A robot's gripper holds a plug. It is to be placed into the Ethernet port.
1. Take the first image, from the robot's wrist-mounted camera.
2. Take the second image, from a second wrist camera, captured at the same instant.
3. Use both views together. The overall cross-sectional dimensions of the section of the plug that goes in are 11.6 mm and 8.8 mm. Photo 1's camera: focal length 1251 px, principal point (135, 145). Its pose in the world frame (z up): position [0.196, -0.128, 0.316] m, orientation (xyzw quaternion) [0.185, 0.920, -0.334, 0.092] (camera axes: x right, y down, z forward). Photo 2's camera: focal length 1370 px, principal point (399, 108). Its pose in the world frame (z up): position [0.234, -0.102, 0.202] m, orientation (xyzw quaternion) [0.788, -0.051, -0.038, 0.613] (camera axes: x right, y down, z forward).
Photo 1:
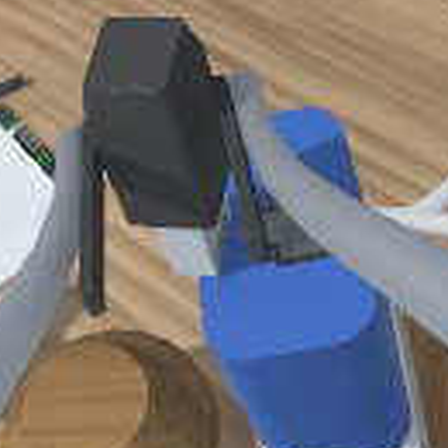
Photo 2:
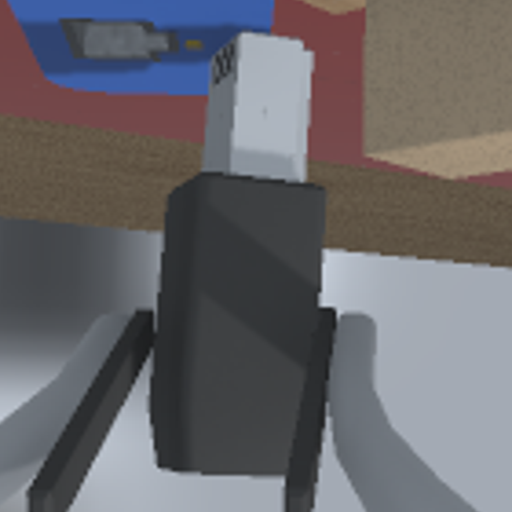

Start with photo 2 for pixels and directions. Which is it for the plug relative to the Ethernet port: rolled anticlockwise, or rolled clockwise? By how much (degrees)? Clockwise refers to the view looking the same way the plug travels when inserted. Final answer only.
15° clockwise
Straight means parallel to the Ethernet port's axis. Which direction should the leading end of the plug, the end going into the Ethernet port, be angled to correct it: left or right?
left
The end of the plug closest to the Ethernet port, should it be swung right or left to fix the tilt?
It should be swung left.
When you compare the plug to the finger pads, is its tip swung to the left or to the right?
right
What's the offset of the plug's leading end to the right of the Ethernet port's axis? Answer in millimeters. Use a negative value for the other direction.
15
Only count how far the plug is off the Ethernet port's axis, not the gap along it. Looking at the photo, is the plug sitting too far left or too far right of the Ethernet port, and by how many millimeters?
Too far right, 15 mm
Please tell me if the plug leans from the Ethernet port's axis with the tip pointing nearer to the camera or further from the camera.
nearer
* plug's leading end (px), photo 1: (203, 243)
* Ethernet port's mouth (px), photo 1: (300, 221)
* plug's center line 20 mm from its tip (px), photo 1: (174, 164)
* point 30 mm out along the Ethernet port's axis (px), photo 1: (256, 99)
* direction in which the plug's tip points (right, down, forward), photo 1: [0.24, 0.61, 0.75]
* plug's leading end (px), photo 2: (256, 47)
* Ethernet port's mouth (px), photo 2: (112, 40)
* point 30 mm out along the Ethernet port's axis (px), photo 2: (97, 329)
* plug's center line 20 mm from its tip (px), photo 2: (241, 236)
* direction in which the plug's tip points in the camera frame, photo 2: [0.05, -0.97, 0.23]
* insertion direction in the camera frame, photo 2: [0.00, -0.97, 0.25]
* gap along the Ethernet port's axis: 0 mm
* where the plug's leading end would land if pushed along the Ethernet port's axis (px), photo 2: (256, 43)
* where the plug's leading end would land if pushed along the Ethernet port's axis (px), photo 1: (204, 245)
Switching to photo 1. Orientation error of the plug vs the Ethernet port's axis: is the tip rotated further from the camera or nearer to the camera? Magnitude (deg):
1° nearer
